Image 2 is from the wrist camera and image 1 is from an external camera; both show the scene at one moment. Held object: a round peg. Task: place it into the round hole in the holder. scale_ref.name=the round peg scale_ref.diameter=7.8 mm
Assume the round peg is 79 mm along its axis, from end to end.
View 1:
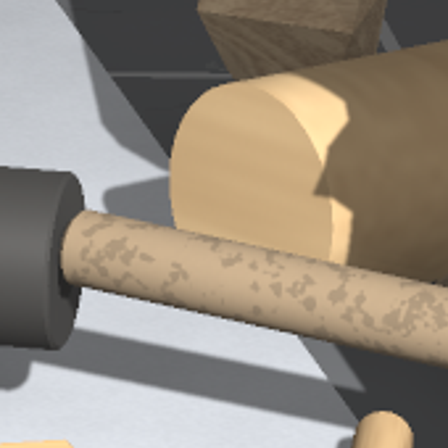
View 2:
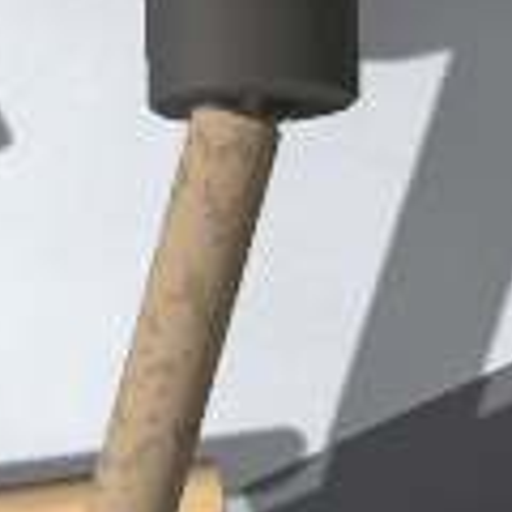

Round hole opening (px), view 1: (67, 261)
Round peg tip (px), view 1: (75, 246)
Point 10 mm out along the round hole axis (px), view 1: (165, 270)
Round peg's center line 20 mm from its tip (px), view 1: (252, 285)
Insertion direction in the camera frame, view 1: [-1.00, -0.09, 0.03]
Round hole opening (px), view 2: (253, 106)
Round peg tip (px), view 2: (239, 115)
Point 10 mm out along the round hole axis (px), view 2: (257, 224)
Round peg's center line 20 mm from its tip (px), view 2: (176, 346)
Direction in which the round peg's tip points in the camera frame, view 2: [0.26, -0.96, -0.11]
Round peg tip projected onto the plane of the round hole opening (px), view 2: (239, 101)
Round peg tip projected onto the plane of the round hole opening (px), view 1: (64, 245)
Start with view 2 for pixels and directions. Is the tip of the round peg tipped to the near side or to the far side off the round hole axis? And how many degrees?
1° to the near side
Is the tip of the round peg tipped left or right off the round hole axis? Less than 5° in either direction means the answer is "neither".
Right
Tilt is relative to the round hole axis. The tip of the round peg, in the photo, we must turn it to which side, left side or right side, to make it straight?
left
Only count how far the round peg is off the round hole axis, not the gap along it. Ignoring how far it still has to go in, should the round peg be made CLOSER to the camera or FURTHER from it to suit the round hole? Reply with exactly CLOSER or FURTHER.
FURTHER
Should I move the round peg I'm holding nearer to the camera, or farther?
I should move it farther.
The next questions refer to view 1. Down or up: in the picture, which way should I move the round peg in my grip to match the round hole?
down
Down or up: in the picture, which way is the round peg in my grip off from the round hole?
up
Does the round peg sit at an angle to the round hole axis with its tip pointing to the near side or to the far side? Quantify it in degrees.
16° to the far side
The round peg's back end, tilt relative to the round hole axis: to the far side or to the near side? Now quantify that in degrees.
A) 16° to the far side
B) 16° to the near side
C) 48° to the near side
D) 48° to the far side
B
